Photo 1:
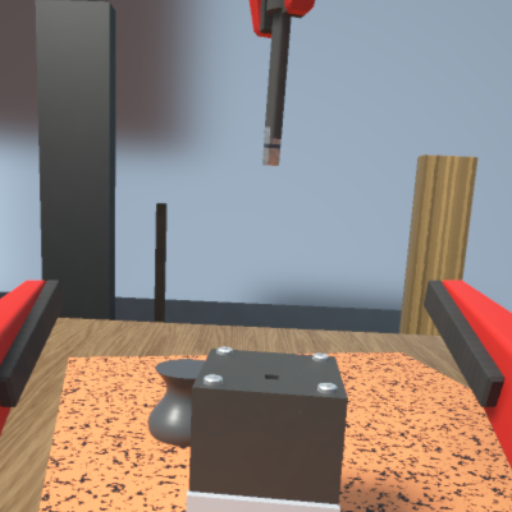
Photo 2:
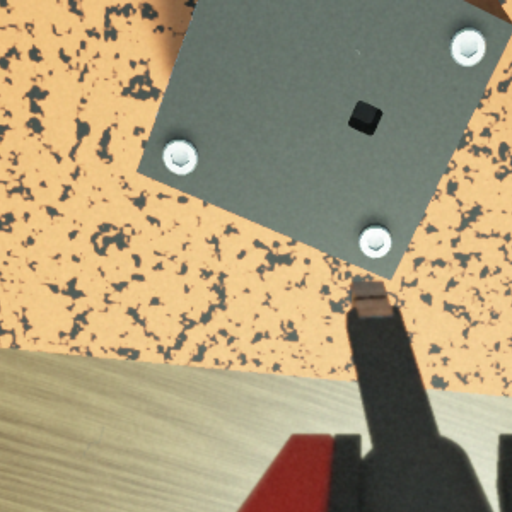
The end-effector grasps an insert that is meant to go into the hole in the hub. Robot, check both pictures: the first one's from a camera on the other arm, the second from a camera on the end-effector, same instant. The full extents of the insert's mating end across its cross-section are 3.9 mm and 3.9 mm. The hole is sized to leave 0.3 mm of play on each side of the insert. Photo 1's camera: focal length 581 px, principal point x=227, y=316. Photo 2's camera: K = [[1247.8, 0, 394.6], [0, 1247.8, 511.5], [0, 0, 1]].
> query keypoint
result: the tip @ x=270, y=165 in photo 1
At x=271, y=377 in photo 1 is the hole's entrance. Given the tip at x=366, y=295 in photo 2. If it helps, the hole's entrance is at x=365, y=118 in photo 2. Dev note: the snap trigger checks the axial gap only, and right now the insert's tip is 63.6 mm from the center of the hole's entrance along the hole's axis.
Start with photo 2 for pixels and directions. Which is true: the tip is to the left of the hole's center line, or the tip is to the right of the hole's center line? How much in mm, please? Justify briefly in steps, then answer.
Tip at x=366, y=295, hole at x=365, y=118
Gap along the axis ≈ 63.6 mm
Pushed straight in, it lands at x=352, y=141
Its miss has a component of 13.2 px to the left
Scale that way ≈ 6.38 px/mm
Offset = 13.2 / 6.38 = 2.1 mm
=> left, 2.1 mm
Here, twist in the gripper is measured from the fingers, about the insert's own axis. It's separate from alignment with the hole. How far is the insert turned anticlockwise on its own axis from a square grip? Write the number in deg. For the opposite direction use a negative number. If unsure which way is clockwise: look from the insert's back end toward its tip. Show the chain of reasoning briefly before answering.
Across its tip, its midline runs from x=352, y=296 to x=381, y=294
Square in the fingers, that would run from x=352, y=296 to x=381, y=294
So it's rolled about 0°
=> 0
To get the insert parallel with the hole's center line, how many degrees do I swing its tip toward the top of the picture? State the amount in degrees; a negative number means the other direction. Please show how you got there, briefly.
Tip at x=366, y=295
30 mm back along its center line: x=399, y=417
If it were straight, that would be at x=378, y=417
The difference has a component of 1.4 px toward the bottom of the picture
At about 9.47 px/mm, that's 1.4 / 9.47 = 0.1 mm
Its back end leans asin(0.1 / 30) = 0° that way
=> 0
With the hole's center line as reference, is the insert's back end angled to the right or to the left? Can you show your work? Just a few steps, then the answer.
Tip at x=366, y=295
30 mm back along its center line: x=399, y=417
If it were straight, that would be at x=378, y=417
The difference has a component of 21.6 px to the right
At about 10.64 px/mm, that's 21.6 / 10.64 = 2.0 mm
Its back end leans asin(2.0 / 30) = 4° that way, so its tip points to the left
=> right
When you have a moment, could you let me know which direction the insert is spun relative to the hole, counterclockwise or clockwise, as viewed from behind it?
Counterclockwise
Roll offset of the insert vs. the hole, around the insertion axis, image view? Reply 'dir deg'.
ccw 25
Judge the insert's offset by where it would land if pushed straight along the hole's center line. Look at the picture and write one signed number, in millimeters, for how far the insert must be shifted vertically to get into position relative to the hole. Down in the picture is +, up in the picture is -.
-3.5 mm
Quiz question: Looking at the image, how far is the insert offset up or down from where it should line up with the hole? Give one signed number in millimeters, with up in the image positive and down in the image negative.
-3.5 mm
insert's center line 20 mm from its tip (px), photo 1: x=276, y=91
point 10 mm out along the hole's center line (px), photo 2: x=367, y=135
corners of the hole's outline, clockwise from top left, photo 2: x=358, y=99, x=384, y=111, x=372, y=137, x=346, y=125
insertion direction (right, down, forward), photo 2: [-0.05, -0.53, 0.85]
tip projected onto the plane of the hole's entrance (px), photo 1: x=258, y=375
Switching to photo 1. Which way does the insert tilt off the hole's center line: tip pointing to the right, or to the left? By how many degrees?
left, 1°
